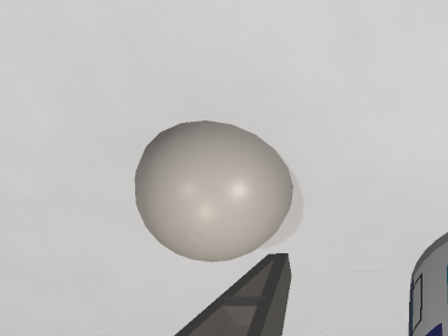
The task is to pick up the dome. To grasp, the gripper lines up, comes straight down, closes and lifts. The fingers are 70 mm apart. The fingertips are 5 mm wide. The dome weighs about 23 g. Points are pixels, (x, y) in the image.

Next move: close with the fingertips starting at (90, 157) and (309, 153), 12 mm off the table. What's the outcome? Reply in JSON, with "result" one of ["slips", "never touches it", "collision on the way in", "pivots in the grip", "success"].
{"result": "slips"}
